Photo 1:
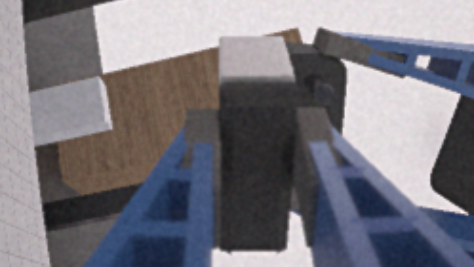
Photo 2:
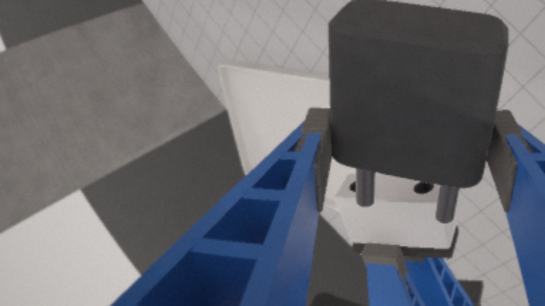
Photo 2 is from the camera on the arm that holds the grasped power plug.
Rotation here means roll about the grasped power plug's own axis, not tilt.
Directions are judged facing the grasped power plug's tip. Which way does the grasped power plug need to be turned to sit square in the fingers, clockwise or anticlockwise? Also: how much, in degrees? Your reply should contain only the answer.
clockwise, 15°
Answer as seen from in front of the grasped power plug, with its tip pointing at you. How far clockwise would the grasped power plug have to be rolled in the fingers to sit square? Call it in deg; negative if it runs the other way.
15
